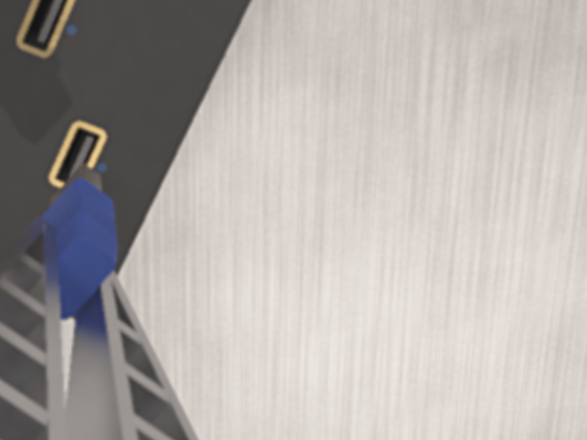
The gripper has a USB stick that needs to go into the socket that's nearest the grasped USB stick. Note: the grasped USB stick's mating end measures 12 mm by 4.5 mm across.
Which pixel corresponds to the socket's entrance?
(77, 157)
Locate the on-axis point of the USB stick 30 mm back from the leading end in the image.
(72, 262)
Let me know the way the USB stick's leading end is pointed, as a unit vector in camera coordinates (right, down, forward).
[-0.05, -0.31, 0.95]
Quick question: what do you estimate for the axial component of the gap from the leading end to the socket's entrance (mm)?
15 mm
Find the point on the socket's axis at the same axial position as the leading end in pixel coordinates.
(76, 186)
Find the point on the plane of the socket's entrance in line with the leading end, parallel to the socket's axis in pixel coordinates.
(73, 161)
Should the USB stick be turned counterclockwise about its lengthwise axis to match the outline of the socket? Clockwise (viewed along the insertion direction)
Yes
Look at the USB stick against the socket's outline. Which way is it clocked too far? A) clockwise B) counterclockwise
A
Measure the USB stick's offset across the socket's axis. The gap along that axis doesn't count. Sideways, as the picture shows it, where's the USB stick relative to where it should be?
Too far left
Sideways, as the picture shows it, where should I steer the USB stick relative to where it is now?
Further right
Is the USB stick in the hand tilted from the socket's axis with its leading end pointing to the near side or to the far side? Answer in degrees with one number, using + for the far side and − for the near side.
+2
